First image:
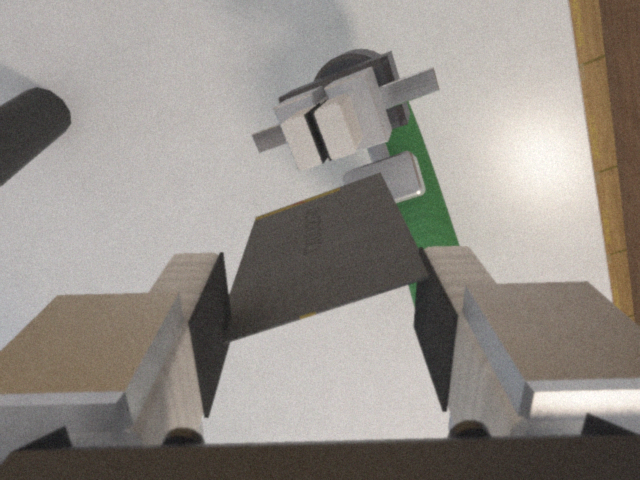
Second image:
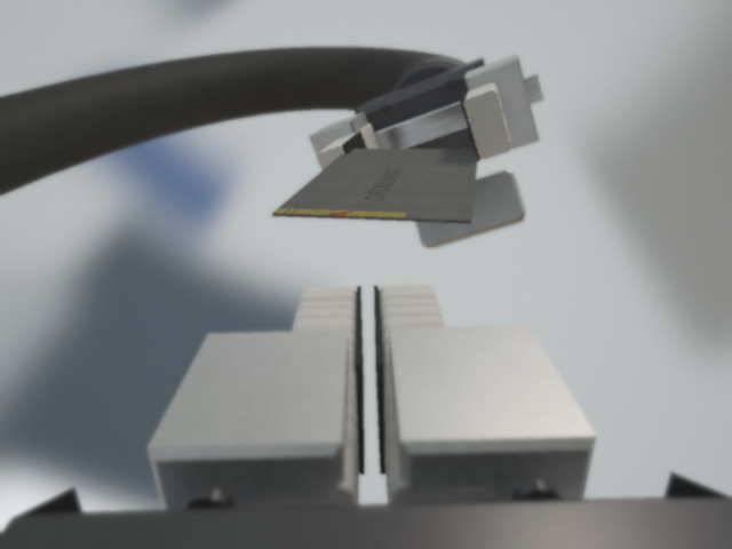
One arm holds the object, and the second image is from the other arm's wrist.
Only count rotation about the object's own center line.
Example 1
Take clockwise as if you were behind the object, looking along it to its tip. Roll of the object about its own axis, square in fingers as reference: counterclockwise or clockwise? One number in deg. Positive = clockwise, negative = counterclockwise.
-19
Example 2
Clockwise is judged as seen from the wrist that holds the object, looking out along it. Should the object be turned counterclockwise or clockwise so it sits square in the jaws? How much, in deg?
clockwise, 19°
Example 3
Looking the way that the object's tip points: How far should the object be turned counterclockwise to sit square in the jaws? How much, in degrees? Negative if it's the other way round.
-19
